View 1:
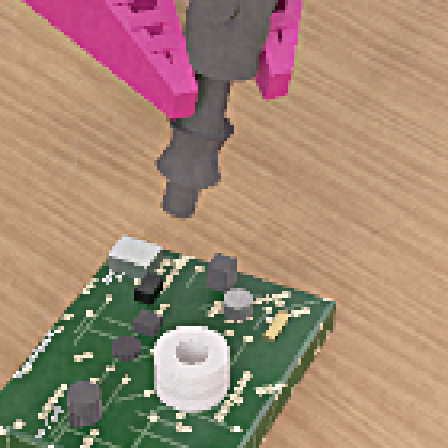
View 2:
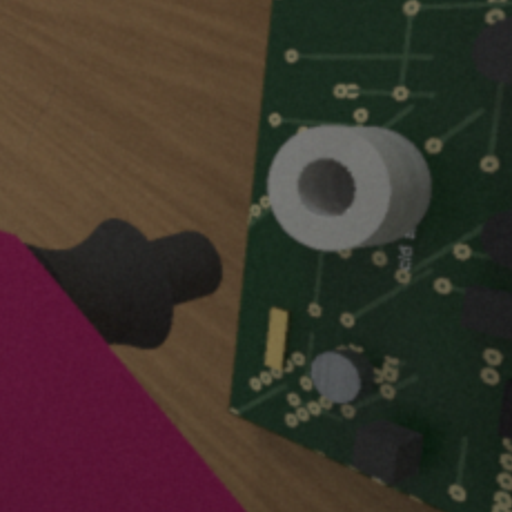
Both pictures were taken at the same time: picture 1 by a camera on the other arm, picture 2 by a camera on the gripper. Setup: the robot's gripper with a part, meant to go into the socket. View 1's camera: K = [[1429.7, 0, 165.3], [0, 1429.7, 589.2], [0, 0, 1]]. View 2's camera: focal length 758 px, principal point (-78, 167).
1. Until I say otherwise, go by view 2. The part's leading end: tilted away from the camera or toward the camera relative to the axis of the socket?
Toward

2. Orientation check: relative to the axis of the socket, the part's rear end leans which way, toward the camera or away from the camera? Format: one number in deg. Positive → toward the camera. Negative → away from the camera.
-13
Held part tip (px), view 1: (177, 209)

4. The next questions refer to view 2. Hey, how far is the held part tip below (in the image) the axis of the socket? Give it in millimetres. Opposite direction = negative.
6.6
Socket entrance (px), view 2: (325, 188)
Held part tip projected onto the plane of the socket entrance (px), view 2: (364, 240)
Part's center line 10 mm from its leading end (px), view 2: (114, 287)
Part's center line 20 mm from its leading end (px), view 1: (203, 114)

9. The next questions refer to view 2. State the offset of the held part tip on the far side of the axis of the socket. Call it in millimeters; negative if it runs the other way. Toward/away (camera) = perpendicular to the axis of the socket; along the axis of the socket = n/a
-3.8
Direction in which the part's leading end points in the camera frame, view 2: [0.92, -0.20, 0.34]
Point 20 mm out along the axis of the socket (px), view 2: (221, 194)
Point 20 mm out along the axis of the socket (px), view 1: (191, 274)
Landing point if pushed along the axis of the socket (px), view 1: (179, 327)
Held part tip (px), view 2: (199, 261)
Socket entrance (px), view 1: (191, 351)

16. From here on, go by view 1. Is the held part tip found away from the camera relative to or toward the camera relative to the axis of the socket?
Away
